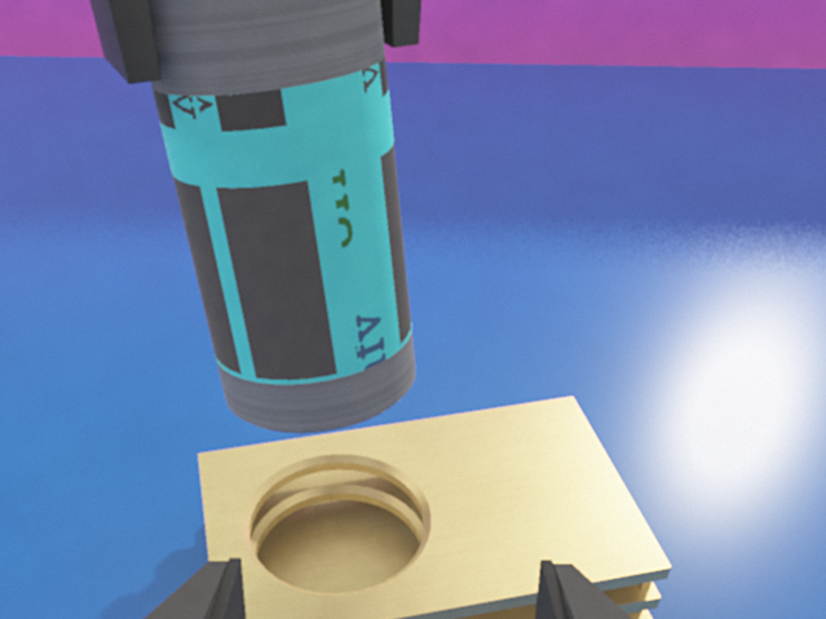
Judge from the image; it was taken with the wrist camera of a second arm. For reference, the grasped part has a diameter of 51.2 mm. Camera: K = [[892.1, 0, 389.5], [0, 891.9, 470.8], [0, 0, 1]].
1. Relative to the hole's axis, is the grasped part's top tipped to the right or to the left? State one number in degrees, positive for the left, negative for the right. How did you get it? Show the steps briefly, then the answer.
Leading end at [321, 387]
50 mm back along its center line: [290, 202]
If it were straight, that would be at [309, 217]
The difference has a component of 17.5 px to the left
At about 4.3 px/mm, that's 17.5 / 4.3 = 4.1 mm
Its top leans asin(4.1 / 50) = 5° that way, so its leading end points to the right
Final answer: 5
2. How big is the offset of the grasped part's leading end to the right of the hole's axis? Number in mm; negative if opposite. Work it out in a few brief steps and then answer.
Leading end at [321, 387], hole at [336, 519]
Gap along the axis ≈ 48.0 mm
Pushed straight in, it lands at [330, 509]
Its miss has a component of 5.5 px to the left
Scale that way ≈ 3.29 px/mm
Offset = 5.5 / 3.29 = 1.7 mm
Final answer: -1.7
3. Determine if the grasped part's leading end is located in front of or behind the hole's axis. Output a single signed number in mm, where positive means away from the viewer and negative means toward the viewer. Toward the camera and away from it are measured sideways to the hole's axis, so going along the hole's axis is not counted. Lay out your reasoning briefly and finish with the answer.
Leading end at [321, 387], hole at [336, 519]
Gap along the axis ≈ 48.0 mm
Pushed straight in, it lands at [330, 509]
Its miss has a component of 10.6 px away from the viewer
Scale that way ≈ 2.41 px/mm
Offset = 10.6 / 2.41 = 4.4 mm
Final answer: 4.4
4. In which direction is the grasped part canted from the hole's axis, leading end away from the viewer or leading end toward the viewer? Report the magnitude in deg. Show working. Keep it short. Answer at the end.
If it were straight, the grasped part would be seen about 51° from end-on
It's seen about 62° from end-on
Its top leans 62 - 51 = 11° away from the viewer, so its leading end points toward the viewer
Final answer: toward, 11 degrees
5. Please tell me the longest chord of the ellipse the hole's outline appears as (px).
176 px
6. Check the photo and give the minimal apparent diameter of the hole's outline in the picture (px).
130 px
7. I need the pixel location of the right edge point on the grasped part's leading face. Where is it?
[408, 375]
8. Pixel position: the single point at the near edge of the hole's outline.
[341, 588]
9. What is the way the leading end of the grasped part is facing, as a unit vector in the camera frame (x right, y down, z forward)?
[0.10, 0.83, 0.55]
